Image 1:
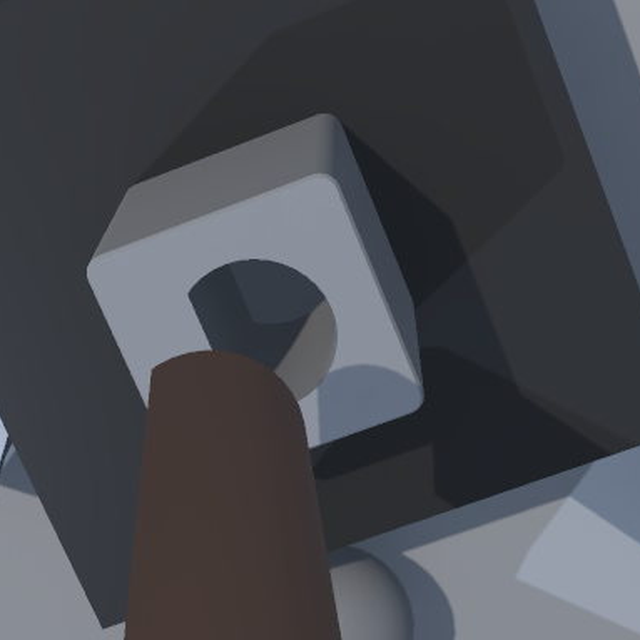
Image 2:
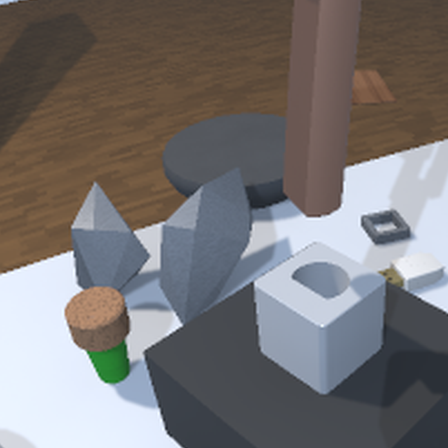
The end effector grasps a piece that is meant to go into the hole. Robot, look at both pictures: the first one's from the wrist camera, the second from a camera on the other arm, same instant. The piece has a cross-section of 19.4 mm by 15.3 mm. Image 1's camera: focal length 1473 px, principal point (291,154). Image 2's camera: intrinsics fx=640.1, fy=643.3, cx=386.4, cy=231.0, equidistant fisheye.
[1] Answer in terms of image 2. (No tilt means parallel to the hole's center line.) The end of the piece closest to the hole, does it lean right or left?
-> It leans left.

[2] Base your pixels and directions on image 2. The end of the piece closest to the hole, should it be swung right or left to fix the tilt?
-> It should be swung right.

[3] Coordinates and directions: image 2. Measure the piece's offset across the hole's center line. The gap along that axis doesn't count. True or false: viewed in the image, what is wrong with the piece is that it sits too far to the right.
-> False

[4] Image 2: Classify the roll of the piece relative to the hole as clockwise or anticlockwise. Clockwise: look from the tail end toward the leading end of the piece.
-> clockwise

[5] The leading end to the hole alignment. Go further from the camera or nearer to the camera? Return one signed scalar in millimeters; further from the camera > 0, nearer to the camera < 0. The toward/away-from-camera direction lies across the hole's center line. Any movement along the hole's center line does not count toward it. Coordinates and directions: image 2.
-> 0

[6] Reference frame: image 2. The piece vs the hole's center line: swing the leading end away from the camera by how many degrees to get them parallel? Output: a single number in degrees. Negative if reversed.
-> 5
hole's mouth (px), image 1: (256,336)
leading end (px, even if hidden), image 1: (210,436)
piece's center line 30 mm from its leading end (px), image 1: (211,581)
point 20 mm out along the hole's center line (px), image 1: (244,405)
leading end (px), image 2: (309,203)
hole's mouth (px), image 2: (320,280)
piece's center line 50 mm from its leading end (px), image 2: (321,41)
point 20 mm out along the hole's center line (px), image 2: (319,230)
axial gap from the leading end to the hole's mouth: 30 mm
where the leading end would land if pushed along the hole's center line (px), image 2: (311,280)
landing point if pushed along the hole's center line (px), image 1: (232,328)
